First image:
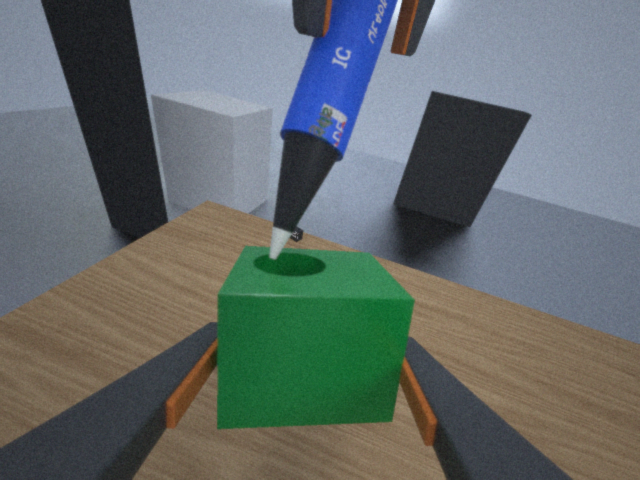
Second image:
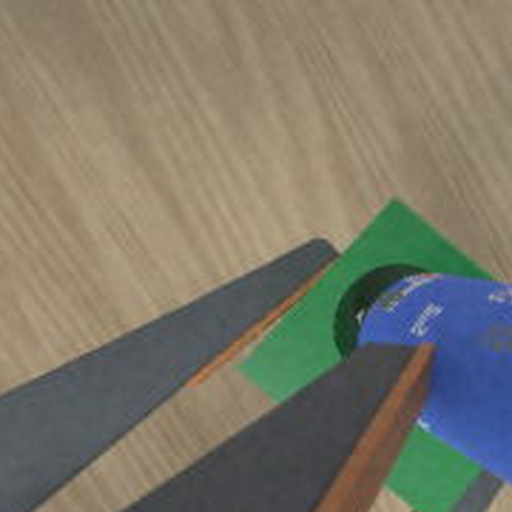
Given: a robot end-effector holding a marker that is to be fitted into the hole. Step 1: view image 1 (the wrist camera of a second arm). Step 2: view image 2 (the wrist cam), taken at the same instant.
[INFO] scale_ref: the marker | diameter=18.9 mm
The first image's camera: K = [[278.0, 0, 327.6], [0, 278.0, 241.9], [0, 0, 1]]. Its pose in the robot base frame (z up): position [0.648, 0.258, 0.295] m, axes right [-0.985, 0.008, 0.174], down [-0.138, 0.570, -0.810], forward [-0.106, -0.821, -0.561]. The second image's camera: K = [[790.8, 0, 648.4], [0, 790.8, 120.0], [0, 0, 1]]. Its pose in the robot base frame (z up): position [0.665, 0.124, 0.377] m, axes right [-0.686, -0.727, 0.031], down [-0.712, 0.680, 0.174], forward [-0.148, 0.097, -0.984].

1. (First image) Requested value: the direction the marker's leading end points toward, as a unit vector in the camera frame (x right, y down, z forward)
[-0.33, 0.94, -0.03]

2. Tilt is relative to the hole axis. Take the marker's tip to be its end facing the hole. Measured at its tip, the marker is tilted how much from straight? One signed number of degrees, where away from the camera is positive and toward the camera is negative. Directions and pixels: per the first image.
-13.2°

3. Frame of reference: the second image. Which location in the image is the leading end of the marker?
[363, 316]

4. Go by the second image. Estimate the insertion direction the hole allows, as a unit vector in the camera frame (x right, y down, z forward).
[-0.24, 0.12, 0.96]

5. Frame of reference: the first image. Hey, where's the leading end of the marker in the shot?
[272, 258]

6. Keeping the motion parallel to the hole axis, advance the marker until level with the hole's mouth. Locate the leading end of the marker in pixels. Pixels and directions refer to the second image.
[364, 315]

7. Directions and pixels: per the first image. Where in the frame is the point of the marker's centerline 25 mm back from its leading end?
[302, 174]

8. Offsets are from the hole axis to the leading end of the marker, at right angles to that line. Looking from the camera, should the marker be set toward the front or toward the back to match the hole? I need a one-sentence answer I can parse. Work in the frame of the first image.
It should be set toward the back.

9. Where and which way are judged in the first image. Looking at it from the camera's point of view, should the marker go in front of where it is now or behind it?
behind

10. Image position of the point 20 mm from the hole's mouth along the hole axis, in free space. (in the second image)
[387, 339]

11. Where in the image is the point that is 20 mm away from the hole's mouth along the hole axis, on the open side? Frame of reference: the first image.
[295, 194]

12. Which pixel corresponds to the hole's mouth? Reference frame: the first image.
[290, 263]

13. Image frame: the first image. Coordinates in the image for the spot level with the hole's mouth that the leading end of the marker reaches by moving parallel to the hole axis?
[272, 265]

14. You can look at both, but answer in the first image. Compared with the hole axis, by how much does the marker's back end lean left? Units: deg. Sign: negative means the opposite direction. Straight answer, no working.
-15.8

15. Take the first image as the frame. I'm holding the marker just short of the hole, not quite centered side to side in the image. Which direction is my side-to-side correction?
Rightward.

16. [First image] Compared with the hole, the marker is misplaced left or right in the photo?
Left

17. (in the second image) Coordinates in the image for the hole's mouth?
[396, 323]

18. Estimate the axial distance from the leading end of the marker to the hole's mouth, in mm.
2.0
